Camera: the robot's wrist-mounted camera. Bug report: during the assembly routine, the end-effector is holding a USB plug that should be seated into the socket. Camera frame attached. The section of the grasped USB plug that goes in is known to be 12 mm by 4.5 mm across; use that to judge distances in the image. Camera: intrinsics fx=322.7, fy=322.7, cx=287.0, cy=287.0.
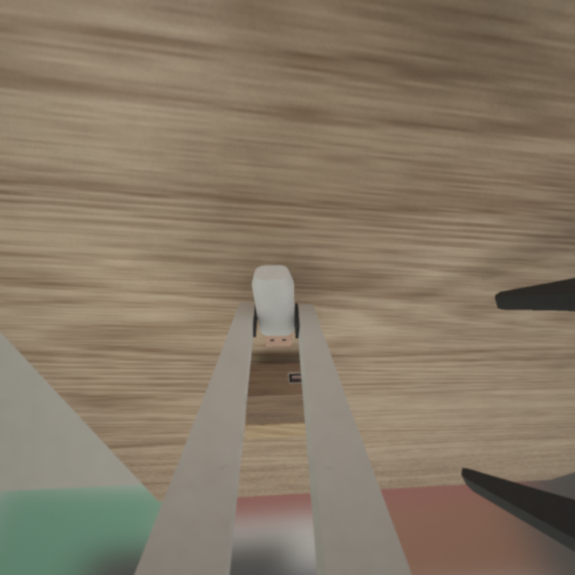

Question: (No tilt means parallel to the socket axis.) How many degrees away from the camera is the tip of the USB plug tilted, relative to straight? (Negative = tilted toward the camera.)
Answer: 3°
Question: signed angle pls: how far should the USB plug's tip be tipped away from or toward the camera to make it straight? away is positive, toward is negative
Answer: -3°
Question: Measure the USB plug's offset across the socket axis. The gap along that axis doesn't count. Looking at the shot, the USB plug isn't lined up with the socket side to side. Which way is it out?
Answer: Left
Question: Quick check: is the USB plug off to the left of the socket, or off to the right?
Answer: It's off to the left.
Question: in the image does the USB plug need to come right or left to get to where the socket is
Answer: right
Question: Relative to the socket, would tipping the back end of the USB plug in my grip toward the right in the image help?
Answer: Yes
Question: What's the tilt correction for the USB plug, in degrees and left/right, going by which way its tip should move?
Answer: 6° left
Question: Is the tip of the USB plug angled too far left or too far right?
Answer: Too far right
